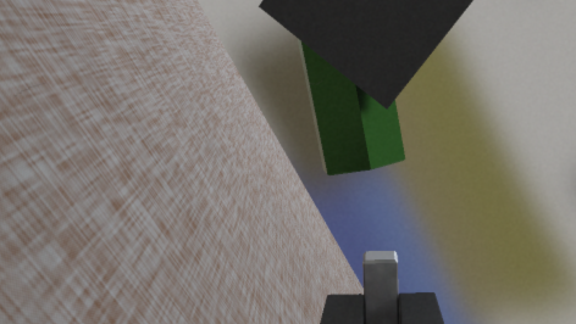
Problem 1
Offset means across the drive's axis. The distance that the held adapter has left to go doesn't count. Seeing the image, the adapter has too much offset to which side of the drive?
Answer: The left
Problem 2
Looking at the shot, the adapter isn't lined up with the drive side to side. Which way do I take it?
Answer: Right
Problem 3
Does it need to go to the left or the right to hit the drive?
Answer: right
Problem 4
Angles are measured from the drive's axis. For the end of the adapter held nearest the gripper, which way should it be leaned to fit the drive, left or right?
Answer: right
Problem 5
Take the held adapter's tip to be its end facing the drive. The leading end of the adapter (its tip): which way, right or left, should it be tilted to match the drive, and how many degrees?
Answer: Left, 8.8°
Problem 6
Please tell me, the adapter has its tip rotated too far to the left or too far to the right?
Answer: Too far to the right.
